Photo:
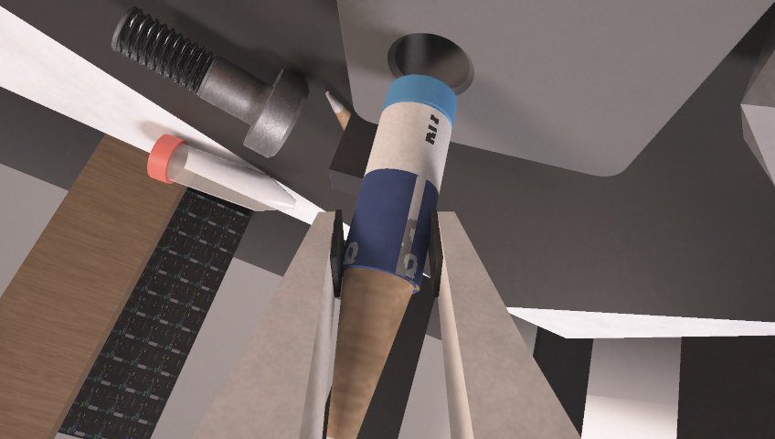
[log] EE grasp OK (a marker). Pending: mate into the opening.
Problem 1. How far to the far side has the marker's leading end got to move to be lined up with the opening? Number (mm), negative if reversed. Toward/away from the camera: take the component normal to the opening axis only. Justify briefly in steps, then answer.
Leading end at [422, 96], opening at [430, 68]
Gap along the axis ≈ 9.7 mm
Pushed straight in, it lands at [432, 66]
Its miss has a component of 2.9 px to the near side
Scale that way ≈ 2.75 px/mm
Offset = 2.9 / 2.75 = 1.1 mm
So: 1.1
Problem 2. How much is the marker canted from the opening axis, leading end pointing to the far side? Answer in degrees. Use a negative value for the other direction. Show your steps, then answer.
If it were straight, the marker would be seen about 52° from end-on
It's seen about 52° from end-on
Its rear end leans 52 - 52 = 0°
So: 0
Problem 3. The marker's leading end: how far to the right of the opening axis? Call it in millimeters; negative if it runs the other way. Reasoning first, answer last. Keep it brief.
Leading end at [422, 96], opening at [430, 68]
Gap along the axis ≈ 9.7 mm
Pushed straight in, it lands at [432, 66]
Its miss has a component of 2.0 px right
Scale that way ≈ 3.96 px/mm
Offset = 2.0 / 3.96 = 0.5 mm
So: 0.5
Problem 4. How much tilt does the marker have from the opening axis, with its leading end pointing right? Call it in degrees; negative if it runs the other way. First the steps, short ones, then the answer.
Leading end at [422, 96]
50 mm back along its center line: [375, 292]
If it were straight, that would be at [358, 288]
The difference has a component of 17.5 px right
At about 4.95 px/mm, that's 17.5 / 4.95 = 3.5 mm
Its rear end leans asin(3.5 / 50) = 4° that way, so its leading end points left
So: -4
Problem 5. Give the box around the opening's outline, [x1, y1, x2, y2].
[393, 38, 468, 94]
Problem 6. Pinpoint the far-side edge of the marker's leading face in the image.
[416, 113]
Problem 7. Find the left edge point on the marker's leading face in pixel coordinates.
[393, 87]
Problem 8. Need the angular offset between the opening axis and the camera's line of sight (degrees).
49°
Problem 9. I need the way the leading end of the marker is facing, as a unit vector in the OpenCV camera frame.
[0.22, -0.89, 0.39]
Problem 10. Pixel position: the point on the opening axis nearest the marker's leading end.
[419, 98]
